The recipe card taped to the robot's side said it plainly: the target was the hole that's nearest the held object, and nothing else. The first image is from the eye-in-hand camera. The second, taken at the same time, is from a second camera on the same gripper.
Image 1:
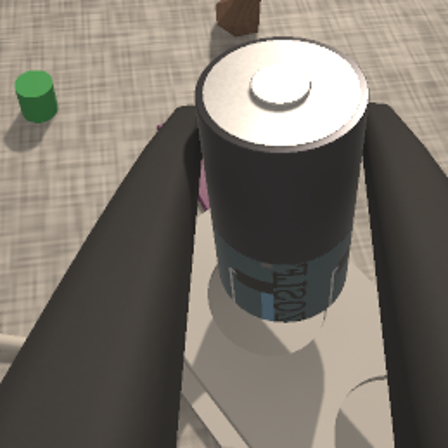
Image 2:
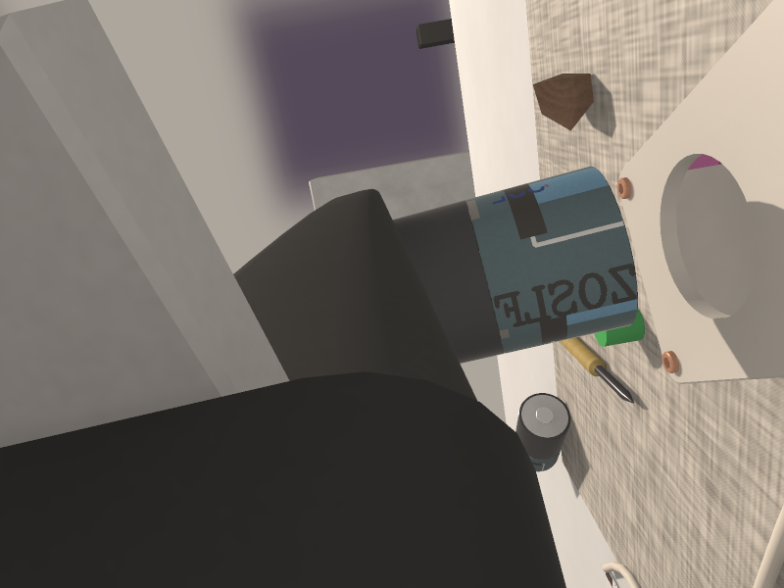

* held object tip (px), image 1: [281, 263]
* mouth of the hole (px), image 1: [267, 295]
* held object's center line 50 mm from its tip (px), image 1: [280, 128]
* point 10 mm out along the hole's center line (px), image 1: [271, 279]
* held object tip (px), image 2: [609, 245]
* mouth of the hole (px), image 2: [701, 237]
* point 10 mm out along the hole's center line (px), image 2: [652, 246]
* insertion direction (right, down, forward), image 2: [0.98, -0.17, -0.01]
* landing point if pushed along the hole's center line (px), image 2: [701, 229]
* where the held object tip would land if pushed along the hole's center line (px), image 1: [272, 294]
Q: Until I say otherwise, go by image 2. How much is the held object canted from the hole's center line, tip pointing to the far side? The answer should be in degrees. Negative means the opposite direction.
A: -8.6
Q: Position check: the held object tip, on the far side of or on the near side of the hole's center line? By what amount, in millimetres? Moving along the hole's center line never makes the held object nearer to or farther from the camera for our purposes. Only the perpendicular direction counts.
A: near side, 0.4 mm
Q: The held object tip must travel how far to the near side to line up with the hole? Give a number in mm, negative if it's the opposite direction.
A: -0.4
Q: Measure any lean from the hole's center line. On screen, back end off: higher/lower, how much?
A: Lower, 4.0°
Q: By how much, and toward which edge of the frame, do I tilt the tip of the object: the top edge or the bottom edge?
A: 4.0° toward the bottom edge
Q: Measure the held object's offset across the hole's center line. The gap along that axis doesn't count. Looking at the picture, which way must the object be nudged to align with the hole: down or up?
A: Down
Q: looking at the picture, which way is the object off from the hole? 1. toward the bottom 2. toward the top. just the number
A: 2
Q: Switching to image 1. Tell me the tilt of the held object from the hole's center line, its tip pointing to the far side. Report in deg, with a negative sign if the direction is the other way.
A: -3.0
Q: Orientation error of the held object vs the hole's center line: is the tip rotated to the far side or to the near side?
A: near side
